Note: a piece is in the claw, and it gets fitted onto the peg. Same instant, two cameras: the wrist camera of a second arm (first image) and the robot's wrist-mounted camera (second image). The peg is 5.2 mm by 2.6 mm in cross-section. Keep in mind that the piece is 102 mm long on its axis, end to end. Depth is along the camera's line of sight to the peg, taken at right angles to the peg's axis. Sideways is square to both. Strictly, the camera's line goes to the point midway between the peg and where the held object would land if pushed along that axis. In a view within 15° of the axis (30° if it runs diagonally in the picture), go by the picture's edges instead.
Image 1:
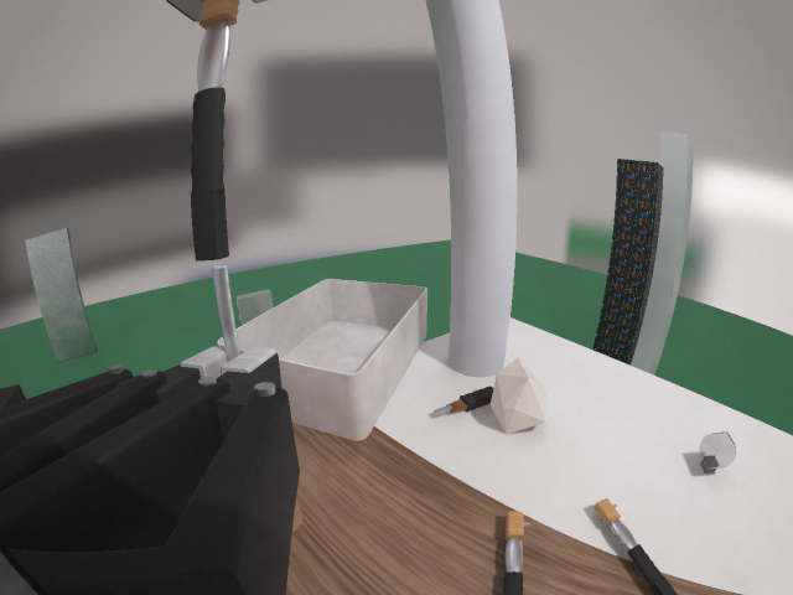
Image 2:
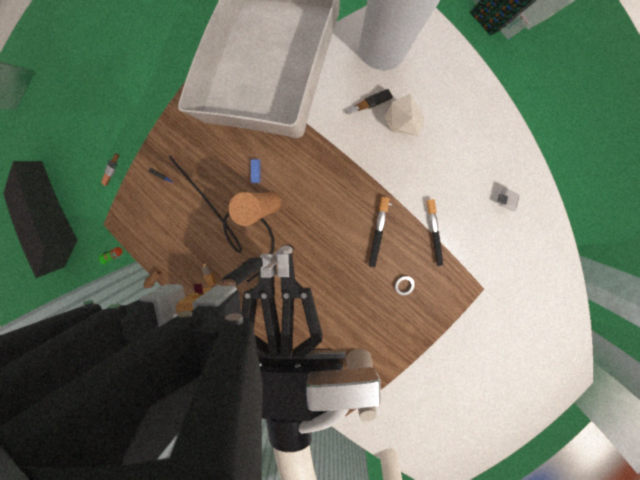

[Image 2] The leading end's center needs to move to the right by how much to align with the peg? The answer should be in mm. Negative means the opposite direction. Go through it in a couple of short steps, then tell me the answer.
Leading end at (256, 261), peg at (266, 269)
Gap along the axis ≈ 1.3 mm
Pushed straight on, it lands at (257, 261)
Its miss has a component of 8.6 px to the left
Scale that way ≈ 1.28 px/mm
Offset = 8.6 / 1.28 = 6.7 mm
So: 6.7
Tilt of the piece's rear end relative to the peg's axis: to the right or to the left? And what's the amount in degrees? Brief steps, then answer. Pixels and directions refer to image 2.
Leading end at (256, 261)
50 mm back along its center line: (233, 279)
If it were straight, that would be at (233, 279)
The difference has a component of 0.1 px to the right
At about 1.62 px/mm, that's 0.1 / 1.62 = 0.1 mm
Its rear end leans asin(0.1 / 50) = 0° that way
So: 0 degrees
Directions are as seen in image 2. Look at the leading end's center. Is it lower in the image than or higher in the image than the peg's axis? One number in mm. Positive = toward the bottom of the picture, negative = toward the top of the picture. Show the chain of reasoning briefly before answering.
Leading end at (256, 261), peg at (266, 269)
Gap along the axis ≈ 1.3 mm
Pushed straight on, it lands at (257, 261)
Its miss has a component of 7.6 px toward the top of the picture
Scale that way ≈ 1.3 px/mm
Offset = 7.6 / 1.3 = 5.8 mm
So: -5.8
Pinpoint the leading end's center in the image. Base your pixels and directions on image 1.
(212, 258)
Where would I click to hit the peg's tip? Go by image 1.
(219, 265)
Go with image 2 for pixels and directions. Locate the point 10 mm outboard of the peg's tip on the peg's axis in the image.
(262, 272)
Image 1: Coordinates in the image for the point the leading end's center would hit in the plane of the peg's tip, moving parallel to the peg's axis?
(213, 262)
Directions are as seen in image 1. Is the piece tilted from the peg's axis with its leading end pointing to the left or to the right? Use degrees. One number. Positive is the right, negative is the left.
0
